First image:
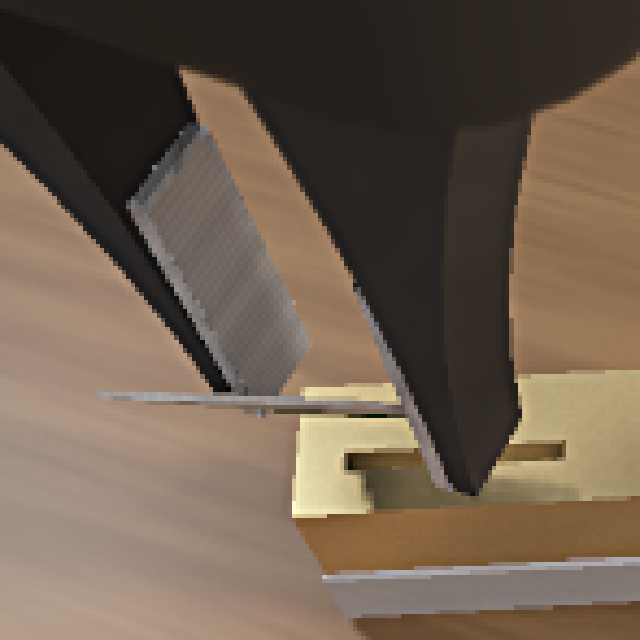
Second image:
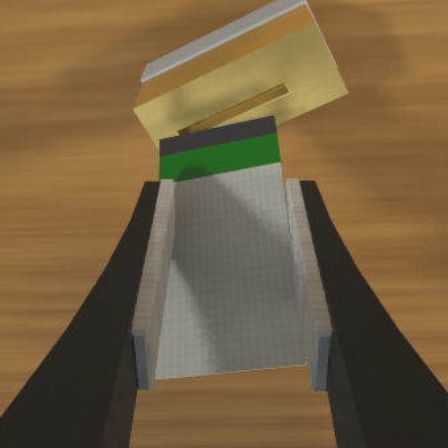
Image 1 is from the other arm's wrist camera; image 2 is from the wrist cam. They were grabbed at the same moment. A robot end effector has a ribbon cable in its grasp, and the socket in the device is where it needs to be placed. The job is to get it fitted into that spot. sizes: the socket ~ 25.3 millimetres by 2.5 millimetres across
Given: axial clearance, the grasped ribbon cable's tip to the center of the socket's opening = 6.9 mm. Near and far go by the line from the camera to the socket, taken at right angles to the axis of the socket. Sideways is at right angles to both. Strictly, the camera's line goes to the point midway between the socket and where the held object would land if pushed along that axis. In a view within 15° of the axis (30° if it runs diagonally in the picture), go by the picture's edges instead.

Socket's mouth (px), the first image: (454, 454)
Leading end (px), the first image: (416, 414)
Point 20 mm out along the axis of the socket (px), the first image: (416, 356)
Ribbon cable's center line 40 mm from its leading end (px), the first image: (237, 399)
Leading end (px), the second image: (216, 128)
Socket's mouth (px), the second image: (232, 112)
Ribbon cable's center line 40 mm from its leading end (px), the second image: (228, 353)
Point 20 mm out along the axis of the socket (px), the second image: (233, 163)
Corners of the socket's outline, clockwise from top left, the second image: (176, 132), (284, 82), (289, 92), (182, 141)
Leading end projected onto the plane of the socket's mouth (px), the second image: (216, 113)
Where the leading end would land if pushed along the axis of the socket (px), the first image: (429, 446)

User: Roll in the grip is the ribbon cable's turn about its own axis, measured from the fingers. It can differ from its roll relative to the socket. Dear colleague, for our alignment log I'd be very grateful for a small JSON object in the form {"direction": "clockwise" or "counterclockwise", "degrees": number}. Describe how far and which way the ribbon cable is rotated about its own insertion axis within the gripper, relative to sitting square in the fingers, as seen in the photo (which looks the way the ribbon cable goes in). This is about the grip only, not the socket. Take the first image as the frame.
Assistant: {"direction": "counterclockwise", "degrees": 17}

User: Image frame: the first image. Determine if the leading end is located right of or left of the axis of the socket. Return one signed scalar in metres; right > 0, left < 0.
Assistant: -0.002

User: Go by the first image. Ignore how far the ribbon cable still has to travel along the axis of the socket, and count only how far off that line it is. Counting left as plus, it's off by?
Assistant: 2 mm

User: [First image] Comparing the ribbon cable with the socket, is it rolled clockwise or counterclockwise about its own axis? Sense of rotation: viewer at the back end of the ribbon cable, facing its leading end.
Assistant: Clockwise

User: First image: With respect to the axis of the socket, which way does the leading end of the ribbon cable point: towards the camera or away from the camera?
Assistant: Away

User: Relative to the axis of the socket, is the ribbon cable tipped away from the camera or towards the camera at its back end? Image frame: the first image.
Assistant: Towards

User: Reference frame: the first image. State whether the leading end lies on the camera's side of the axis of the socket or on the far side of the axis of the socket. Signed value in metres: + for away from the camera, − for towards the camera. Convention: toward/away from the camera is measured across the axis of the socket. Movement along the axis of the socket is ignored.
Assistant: 0.002

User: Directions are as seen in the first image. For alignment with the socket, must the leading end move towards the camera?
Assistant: Yes

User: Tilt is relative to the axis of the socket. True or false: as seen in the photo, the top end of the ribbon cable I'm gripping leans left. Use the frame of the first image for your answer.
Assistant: True

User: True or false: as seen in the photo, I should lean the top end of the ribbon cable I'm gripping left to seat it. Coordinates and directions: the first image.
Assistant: False

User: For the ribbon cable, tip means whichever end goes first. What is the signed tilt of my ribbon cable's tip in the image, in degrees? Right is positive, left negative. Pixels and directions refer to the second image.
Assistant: -3°

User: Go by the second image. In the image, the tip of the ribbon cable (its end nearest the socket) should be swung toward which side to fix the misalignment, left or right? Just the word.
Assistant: right
